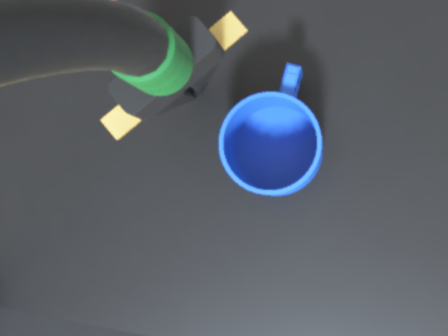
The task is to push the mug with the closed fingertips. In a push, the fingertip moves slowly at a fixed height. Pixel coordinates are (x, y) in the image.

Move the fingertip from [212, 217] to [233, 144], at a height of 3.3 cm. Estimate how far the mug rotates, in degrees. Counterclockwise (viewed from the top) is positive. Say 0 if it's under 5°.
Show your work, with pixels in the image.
In the image, it goes mostly up.
The center of mass is at [276, 140].
The push's line passes left of the center of mass.
Pushing up, left of the center of mass, turns it clockwise.
Answer: -24
